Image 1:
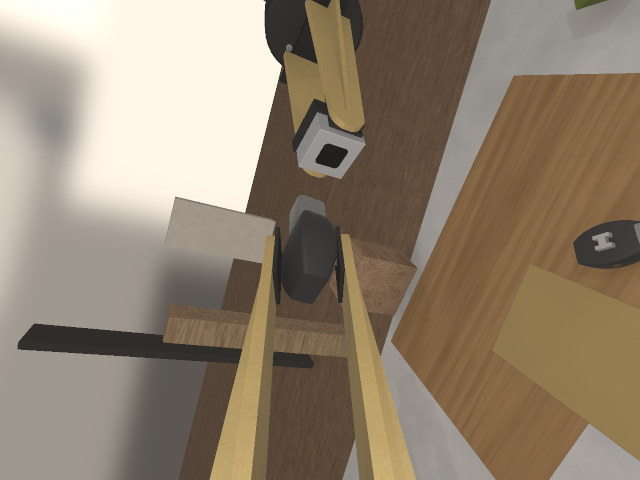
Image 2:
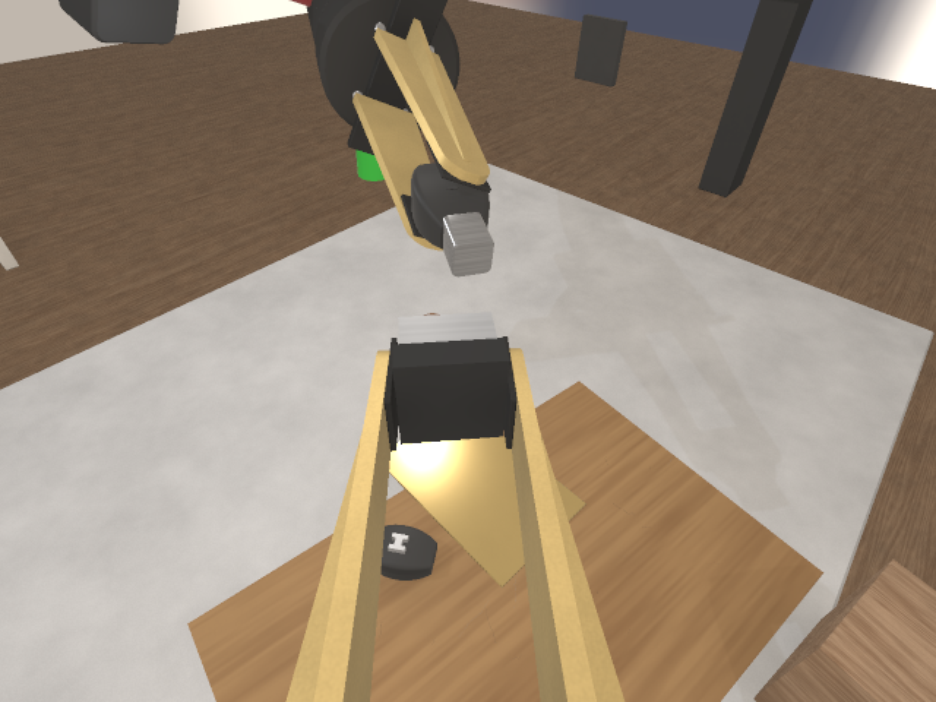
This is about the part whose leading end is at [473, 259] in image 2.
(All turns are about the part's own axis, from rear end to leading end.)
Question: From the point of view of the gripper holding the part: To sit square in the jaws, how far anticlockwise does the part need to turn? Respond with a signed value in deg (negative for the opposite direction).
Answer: 24

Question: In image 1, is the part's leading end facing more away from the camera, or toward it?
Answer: Away

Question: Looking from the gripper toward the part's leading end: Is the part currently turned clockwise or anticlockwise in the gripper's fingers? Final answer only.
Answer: Clockwise
